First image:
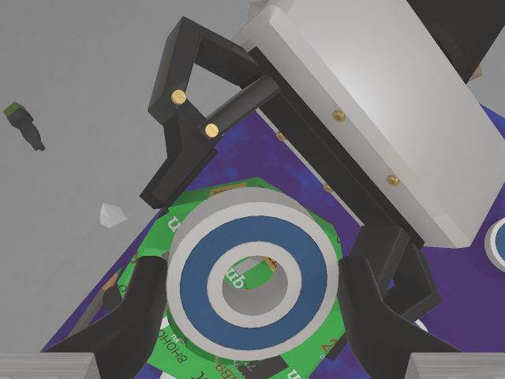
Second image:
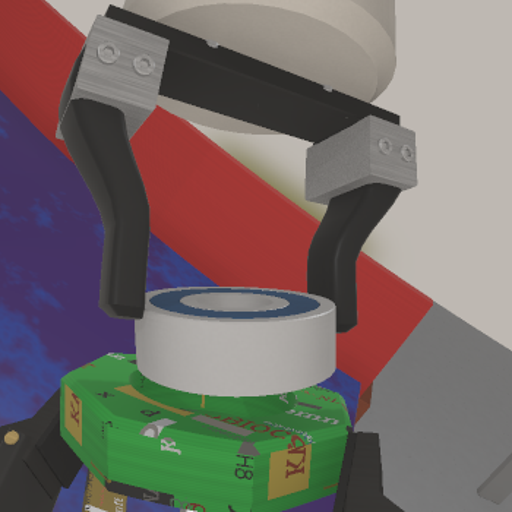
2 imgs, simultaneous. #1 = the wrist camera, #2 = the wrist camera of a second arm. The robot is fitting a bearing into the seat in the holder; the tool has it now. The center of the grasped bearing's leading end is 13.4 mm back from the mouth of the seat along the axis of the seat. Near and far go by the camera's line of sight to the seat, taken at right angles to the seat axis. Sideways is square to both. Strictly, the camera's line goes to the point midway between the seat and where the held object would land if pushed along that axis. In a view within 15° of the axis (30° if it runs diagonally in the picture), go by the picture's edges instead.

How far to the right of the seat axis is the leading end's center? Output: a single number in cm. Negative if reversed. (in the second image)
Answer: +0.5
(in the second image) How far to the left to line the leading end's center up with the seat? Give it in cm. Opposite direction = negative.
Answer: +0.5
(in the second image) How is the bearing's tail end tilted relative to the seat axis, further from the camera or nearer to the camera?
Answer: Nearer
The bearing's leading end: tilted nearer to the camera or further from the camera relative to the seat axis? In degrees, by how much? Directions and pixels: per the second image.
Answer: 4° further
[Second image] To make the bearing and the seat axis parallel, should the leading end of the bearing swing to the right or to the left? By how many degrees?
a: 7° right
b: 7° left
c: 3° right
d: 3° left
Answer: b
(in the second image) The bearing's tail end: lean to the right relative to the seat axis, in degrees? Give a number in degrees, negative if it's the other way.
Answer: -7
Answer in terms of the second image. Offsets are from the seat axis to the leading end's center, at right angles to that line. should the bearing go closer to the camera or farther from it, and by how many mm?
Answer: farther from the camera, 23 mm
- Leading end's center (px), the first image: (248, 262)
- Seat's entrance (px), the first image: (234, 306)
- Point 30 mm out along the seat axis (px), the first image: (230, 365)
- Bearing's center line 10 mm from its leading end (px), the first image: (252, 278)
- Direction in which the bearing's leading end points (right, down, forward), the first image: [-0.14, -0.27, 0.95]
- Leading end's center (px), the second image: (236, 362)
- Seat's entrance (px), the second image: (213, 388)
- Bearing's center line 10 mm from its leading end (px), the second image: (234, 320)
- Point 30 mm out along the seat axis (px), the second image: (223, 281)
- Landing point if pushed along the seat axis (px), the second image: (232, 416)
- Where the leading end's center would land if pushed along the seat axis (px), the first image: (248, 244)
